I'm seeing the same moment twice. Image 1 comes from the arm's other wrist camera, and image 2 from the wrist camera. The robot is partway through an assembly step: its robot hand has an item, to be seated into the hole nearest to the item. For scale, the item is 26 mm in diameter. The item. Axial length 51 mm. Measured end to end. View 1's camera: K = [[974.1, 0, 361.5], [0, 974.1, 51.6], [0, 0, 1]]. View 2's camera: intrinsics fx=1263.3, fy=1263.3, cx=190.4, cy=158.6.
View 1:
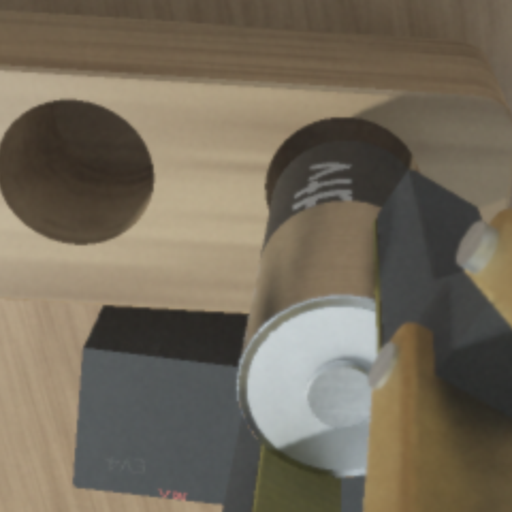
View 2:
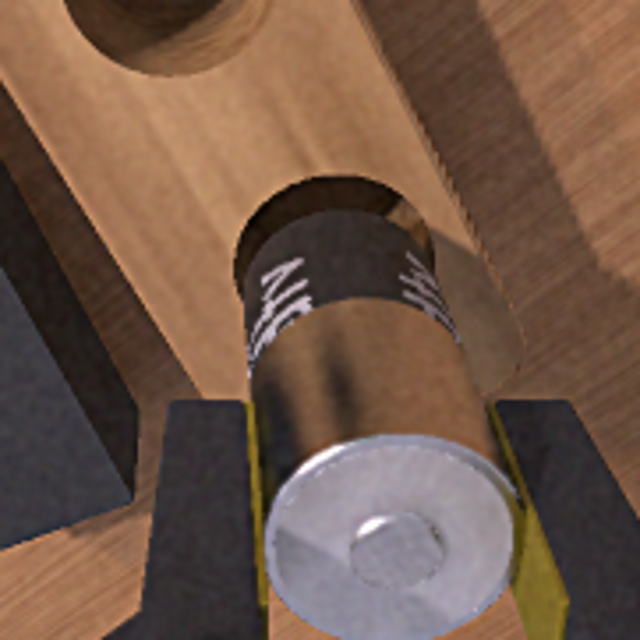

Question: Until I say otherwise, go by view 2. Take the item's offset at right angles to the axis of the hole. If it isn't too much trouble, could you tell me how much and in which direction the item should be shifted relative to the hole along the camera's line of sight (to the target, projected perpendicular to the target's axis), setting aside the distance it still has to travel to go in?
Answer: 0.8 mm toward the camera
